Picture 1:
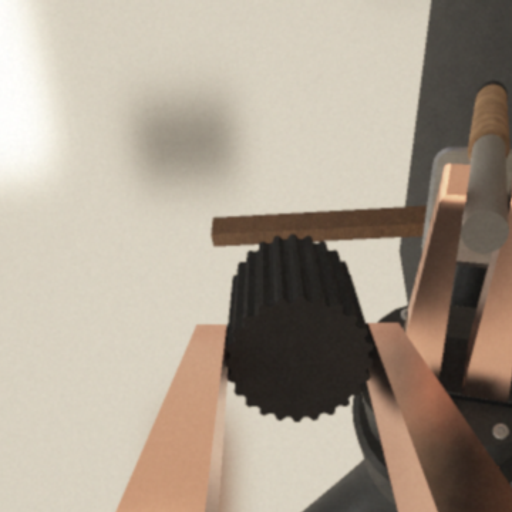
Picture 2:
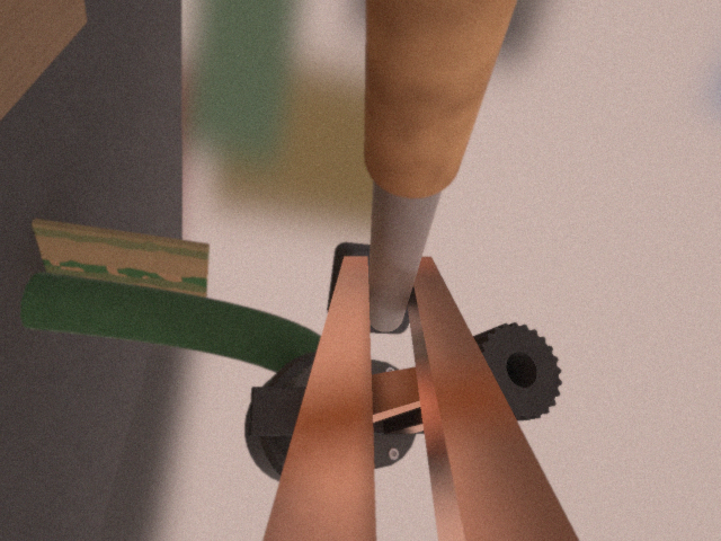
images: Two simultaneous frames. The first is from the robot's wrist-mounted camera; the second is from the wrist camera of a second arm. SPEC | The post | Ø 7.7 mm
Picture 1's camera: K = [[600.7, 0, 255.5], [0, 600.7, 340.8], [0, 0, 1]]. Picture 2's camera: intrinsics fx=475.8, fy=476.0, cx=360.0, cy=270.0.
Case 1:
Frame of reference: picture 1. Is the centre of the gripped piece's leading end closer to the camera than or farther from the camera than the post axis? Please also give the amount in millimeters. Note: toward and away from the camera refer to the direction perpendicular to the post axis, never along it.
farther, 17.0 mm
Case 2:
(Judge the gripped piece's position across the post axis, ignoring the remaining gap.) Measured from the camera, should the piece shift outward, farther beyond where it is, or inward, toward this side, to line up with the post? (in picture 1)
Inward
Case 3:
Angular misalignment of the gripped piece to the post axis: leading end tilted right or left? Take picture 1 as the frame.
left
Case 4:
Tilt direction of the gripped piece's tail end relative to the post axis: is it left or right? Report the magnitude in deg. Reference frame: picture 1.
right, 18°
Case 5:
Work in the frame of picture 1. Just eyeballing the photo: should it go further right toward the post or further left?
It should go further right.
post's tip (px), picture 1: (484, 232)
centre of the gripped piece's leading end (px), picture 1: (291, 291)
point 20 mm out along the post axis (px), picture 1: (482, 282)
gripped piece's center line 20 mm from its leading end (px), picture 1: (297, 349)
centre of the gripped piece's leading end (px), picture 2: (521, 369)
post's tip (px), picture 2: (385, 314)
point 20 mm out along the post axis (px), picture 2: (381, 336)
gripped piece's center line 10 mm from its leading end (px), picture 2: (496, 375)
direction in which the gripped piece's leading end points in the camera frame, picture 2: [0.32, -0.34, -0.89]
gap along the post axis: 11.4 mm
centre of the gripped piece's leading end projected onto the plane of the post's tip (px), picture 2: (539, 359)
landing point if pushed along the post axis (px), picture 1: (307, 265)
